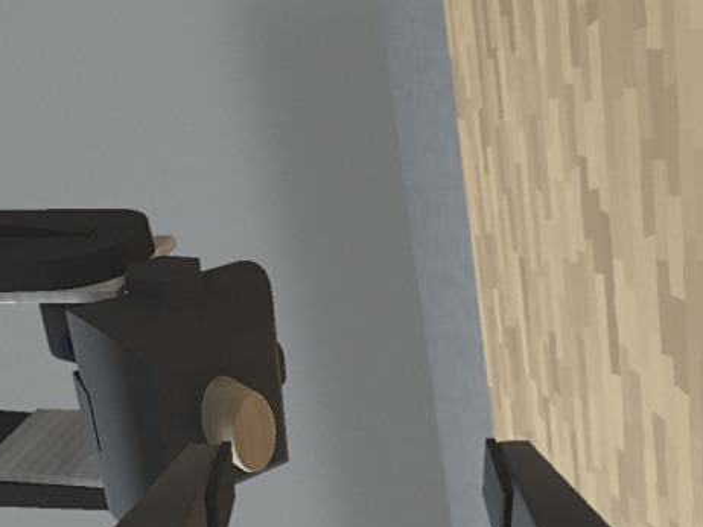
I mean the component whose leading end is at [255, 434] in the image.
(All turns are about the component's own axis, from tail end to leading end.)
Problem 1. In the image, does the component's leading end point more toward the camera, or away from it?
toward
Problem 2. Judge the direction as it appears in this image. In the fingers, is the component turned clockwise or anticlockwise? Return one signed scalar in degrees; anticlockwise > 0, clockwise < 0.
-6
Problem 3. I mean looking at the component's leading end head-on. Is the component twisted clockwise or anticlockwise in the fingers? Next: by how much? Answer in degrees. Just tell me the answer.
clockwise, 6 deg
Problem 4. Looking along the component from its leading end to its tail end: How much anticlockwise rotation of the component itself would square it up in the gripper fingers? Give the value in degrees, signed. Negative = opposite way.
6
